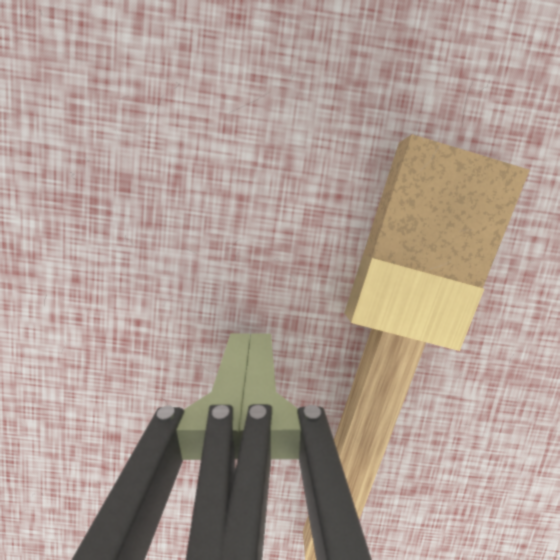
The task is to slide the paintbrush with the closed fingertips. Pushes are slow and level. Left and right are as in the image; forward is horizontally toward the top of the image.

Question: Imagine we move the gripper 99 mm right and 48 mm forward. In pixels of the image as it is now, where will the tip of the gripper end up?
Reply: [507, 227]

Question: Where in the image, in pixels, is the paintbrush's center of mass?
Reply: [396, 339]

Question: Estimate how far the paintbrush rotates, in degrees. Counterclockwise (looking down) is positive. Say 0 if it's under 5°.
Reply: -33
